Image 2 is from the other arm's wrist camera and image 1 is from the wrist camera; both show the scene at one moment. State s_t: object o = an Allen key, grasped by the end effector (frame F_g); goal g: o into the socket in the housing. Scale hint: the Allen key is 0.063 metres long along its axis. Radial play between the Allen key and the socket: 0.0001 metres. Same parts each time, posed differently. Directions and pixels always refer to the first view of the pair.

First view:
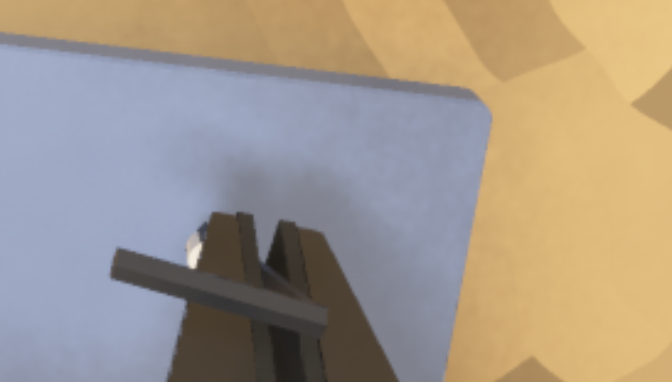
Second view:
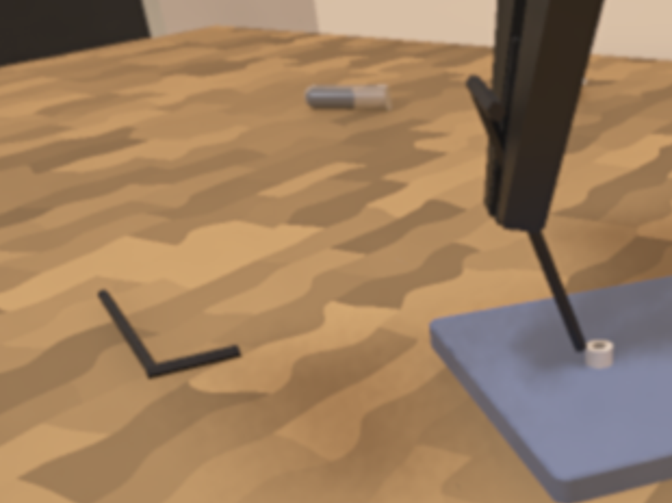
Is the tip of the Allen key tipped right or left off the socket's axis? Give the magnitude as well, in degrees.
8° left
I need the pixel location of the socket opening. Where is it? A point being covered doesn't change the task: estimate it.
(208, 261)
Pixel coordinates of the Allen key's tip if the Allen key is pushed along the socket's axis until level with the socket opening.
(206, 230)

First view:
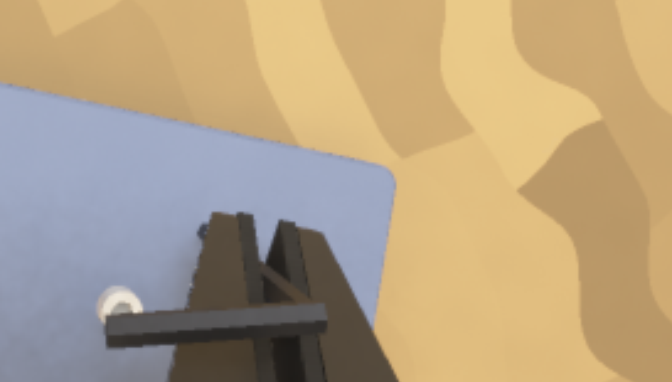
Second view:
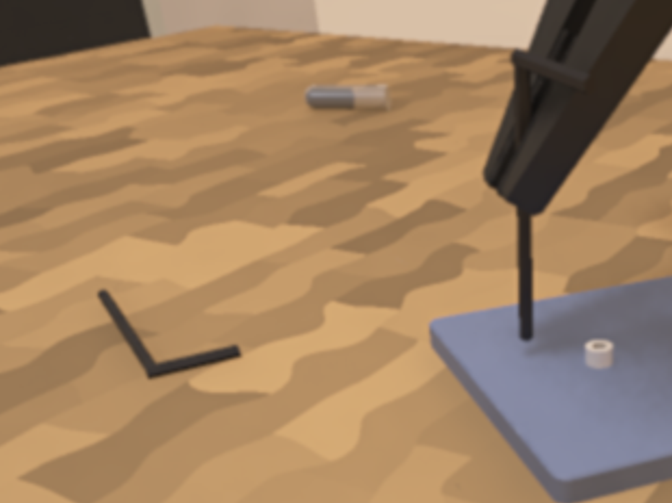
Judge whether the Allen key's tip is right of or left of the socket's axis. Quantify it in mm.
14 mm right
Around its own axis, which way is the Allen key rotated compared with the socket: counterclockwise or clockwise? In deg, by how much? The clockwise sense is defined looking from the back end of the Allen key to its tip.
14° counterclockwise
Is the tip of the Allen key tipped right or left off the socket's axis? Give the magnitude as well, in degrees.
5° right
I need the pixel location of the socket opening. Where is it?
(122, 313)
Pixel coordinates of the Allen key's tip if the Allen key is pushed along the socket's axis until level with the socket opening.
(206, 232)

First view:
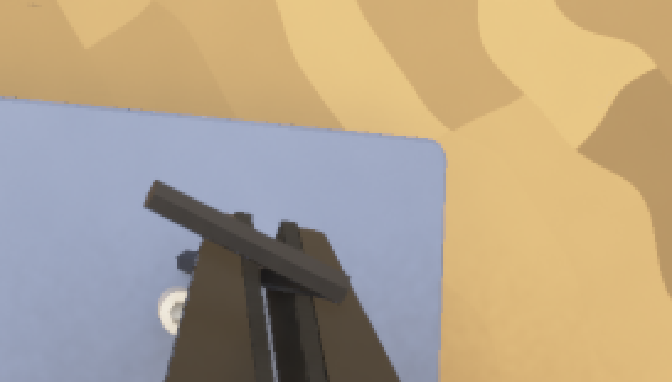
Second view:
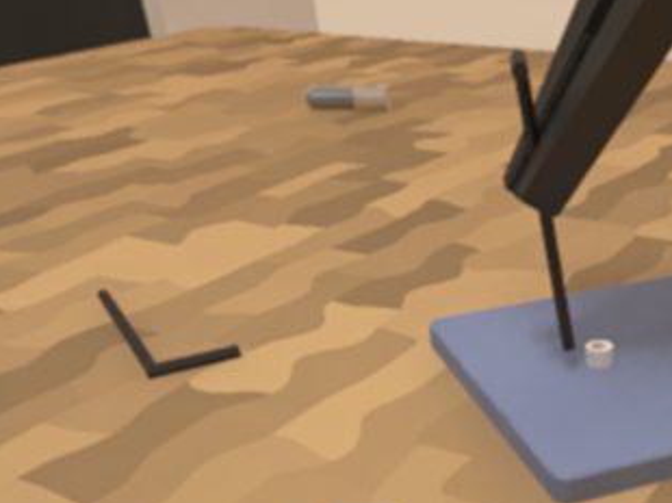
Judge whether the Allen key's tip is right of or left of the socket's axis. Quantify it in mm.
1 mm right
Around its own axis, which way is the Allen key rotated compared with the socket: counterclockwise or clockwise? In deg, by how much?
20° clockwise
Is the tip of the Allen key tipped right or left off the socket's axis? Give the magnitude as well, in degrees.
7° left
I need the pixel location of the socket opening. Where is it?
(180, 313)
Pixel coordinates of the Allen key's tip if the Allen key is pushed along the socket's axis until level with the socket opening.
(185, 261)

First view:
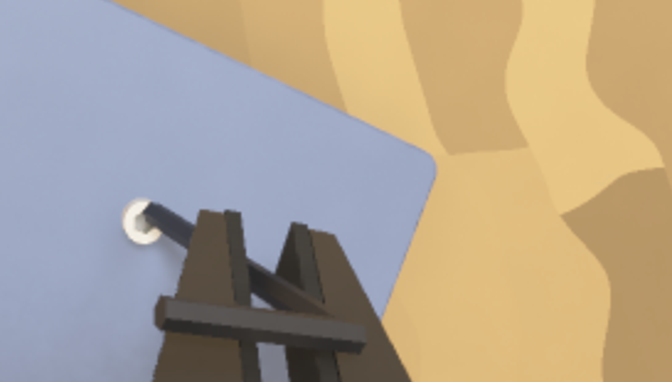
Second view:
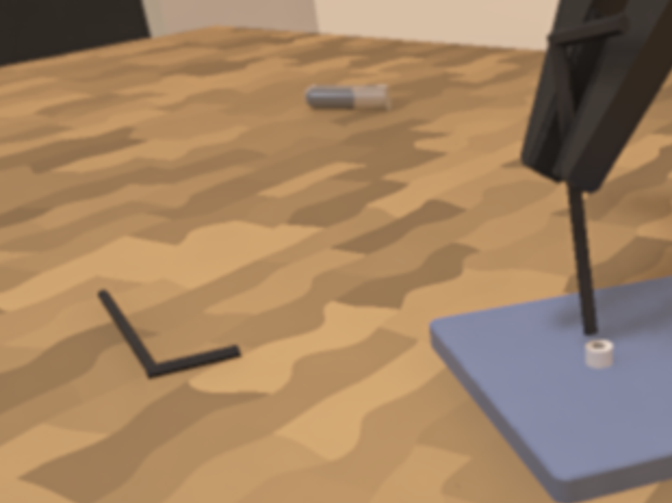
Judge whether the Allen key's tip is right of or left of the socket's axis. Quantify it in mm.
1 mm right
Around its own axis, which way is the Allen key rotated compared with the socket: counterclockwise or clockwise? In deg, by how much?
14° counterclockwise
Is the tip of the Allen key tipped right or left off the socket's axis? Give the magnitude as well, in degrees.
12° left
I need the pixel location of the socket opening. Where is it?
(144, 222)
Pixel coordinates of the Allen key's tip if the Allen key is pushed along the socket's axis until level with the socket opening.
(149, 209)
